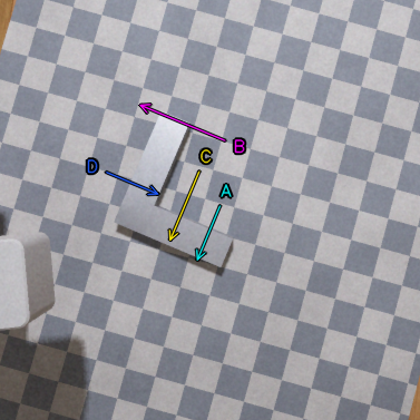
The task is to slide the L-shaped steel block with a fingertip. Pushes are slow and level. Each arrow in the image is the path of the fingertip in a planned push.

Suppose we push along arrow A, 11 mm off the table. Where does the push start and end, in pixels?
From (220, 205) to (197, 259)

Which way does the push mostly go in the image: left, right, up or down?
down

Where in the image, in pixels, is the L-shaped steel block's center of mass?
(167, 198)

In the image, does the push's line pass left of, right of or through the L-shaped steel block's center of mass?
Right of it

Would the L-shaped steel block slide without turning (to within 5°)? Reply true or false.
false
